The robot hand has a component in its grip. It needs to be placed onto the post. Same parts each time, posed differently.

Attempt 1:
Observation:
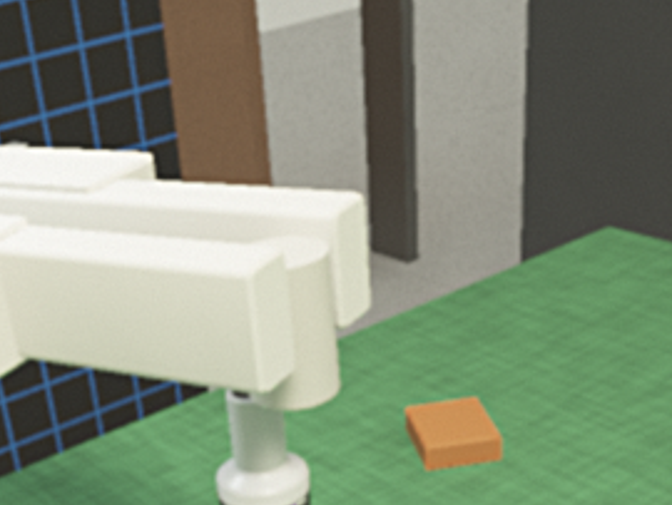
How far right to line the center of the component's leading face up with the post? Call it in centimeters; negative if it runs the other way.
-0.8
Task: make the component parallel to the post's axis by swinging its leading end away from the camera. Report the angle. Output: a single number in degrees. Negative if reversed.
0.7
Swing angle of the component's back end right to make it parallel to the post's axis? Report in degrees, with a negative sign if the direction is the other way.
1.1
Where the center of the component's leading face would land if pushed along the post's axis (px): [294, 392]
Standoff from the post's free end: 0.0 cm

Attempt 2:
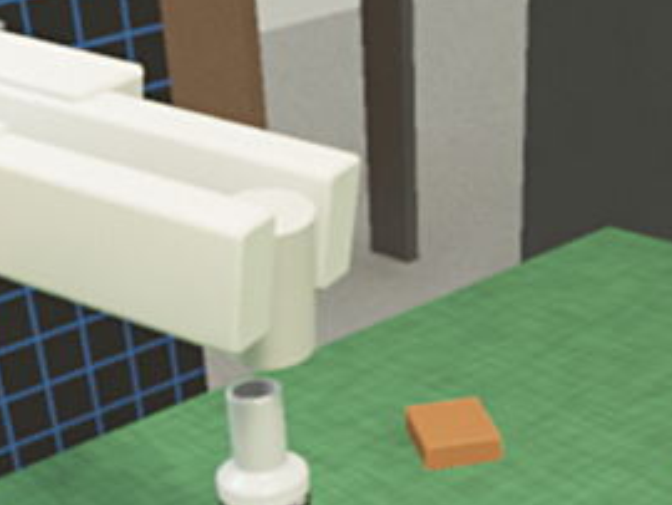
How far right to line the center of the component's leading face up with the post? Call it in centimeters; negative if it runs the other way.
-0.4
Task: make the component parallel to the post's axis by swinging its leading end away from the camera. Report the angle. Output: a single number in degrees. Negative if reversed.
-9.5
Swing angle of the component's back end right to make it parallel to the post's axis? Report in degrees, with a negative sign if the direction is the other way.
-3.0
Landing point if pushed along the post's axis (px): [273, 388]
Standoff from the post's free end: 0.9 cm

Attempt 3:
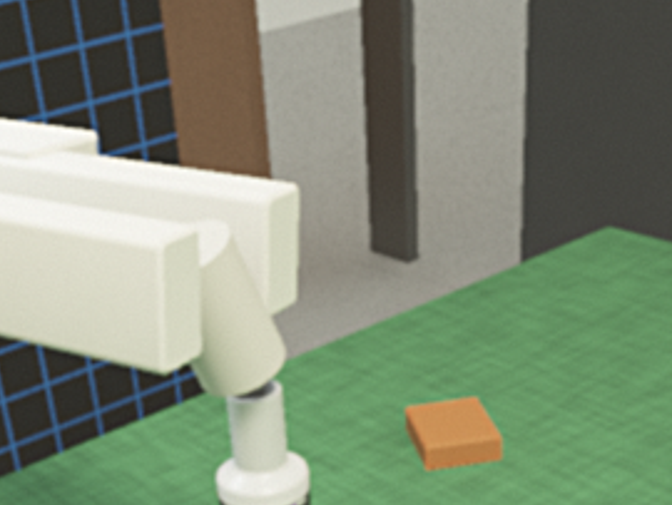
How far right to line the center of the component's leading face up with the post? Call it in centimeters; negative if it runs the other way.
0.1
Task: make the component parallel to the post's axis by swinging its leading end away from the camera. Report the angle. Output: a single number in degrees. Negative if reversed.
-9.4
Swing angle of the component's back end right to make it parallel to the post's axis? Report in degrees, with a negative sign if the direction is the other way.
17.4
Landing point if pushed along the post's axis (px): [246, 393]
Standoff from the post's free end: 0.5 cm

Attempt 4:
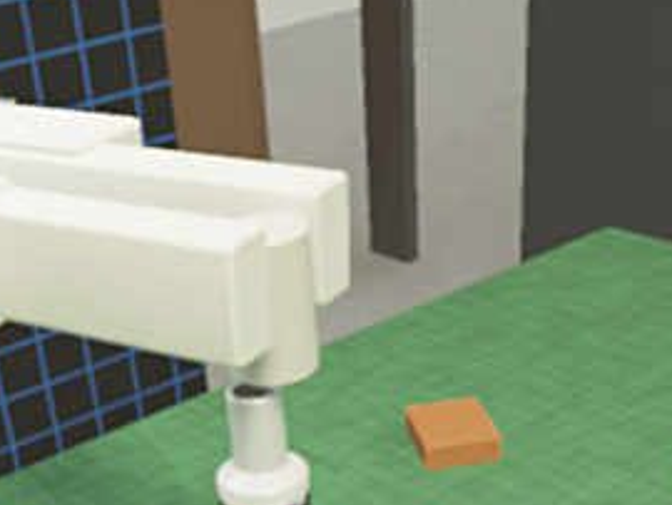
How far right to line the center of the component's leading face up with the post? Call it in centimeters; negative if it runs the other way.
-0.4
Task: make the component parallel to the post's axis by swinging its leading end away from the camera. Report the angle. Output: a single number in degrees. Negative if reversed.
-1.3
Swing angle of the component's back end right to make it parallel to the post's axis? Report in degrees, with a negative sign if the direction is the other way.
0.8
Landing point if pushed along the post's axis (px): [276, 383]
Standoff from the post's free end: 0.3 cm

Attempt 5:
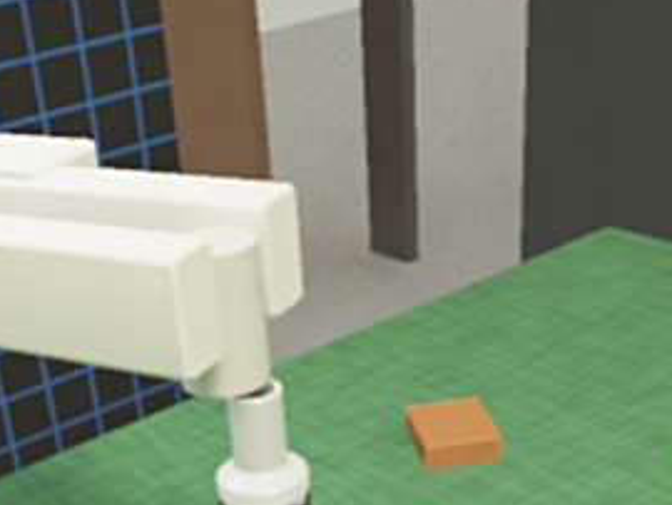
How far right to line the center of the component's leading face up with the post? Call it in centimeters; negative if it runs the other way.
0.5
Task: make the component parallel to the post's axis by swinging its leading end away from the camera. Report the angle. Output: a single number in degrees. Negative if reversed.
1.8
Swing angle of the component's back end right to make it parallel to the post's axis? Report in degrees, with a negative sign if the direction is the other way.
0.3
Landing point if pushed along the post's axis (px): [227, 389]
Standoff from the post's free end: 0.2 cm
